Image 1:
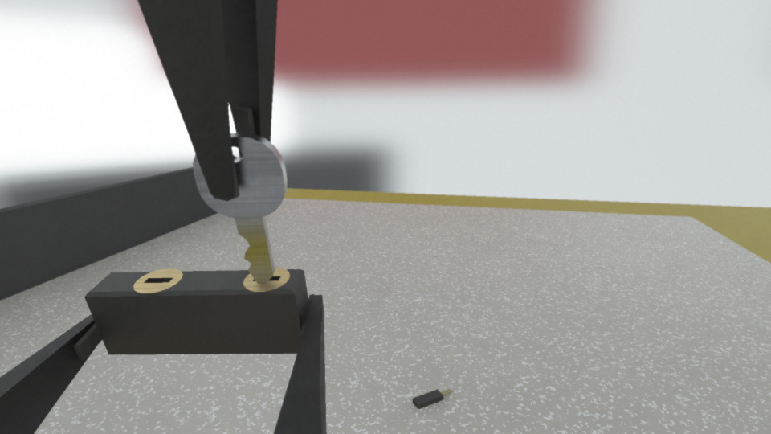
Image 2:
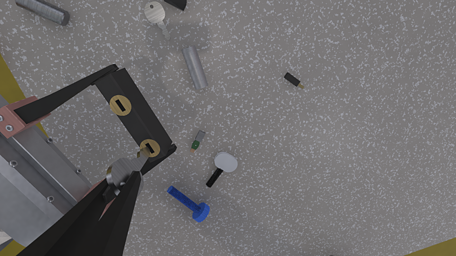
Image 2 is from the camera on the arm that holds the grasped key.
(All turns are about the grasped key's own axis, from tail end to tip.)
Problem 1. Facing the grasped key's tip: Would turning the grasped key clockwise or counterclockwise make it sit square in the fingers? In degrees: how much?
counterclockwise, 28 deg

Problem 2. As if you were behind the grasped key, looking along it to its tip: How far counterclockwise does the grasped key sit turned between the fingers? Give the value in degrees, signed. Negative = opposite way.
28

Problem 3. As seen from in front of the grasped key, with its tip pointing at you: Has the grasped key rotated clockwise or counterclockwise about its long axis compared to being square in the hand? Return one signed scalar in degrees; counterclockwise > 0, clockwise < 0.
-28

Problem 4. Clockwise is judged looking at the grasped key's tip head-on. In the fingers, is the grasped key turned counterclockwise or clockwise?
clockwise
